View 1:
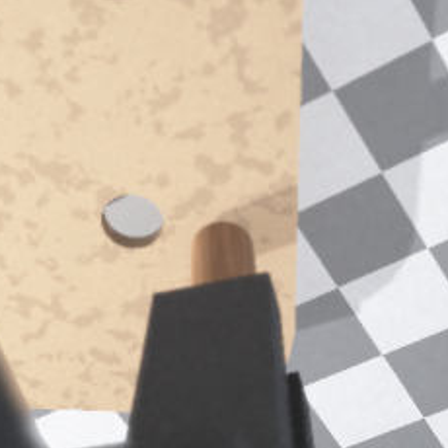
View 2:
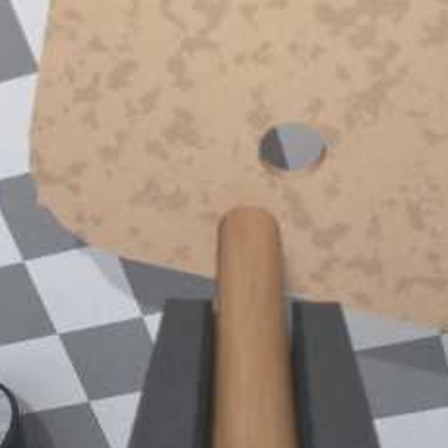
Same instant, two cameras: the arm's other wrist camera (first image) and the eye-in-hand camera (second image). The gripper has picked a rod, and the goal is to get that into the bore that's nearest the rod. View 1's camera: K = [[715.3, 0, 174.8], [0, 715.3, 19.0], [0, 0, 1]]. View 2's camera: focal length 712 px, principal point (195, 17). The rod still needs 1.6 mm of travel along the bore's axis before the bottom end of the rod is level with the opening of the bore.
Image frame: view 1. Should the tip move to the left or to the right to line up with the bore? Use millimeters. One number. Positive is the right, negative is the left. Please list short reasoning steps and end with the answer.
Tip at (222, 248), bore at (132, 222)
Gap along the axis ≈ 1.6 mm
Pushed straight in, it lands at (222, 240)
Its miss has a component of 91.6 px to the right
Scale that way ≈ 7.52 px/mm
Offset = 91.6 / 7.52 = 12.2 mm
=> -12.2
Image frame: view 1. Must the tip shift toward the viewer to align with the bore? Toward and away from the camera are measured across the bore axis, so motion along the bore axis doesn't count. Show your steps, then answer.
View 1: tip at (222, 248), bore at (132, 222)
View 2: tip at (248, 231), bore at (291, 151)
Let g be the gap along the axis, d the offset away from view 1's camera, and s the offset to the right in view 1
s ≈ 12.2 mm
In view 1 it looks 0.9 mm out along the axis: 0.59 g + 0.8 d - 0.08 s = 0.9
In view 2 it looks 9.6 mm out along the axis: 0.5 g - 0.4 d + 0.76 s = 9.6
Solving: g = 1.6 mm, d = 1.2 mm
=> yes
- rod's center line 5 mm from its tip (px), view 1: (223, 272)
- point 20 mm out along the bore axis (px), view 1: (108, 334)
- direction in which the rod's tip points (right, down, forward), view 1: [0.03, -0.31, 0.95]
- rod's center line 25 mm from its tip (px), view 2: (252, 399)
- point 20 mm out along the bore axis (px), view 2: (303, 253)
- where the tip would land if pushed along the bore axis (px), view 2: (248, 223)
